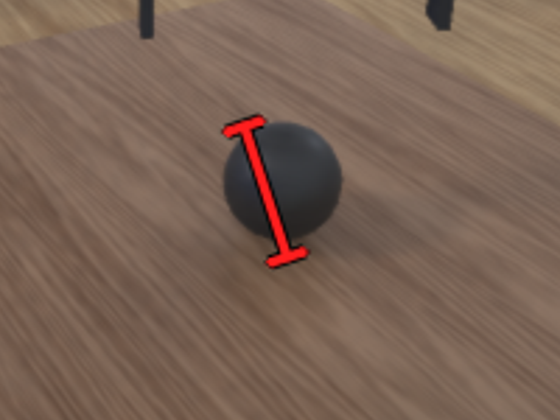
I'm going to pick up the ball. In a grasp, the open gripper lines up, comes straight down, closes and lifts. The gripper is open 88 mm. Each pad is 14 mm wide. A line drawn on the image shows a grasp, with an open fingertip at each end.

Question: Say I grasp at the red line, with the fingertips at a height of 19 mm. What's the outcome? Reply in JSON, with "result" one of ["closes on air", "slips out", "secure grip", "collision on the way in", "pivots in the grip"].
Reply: {"result": "secure grip"}
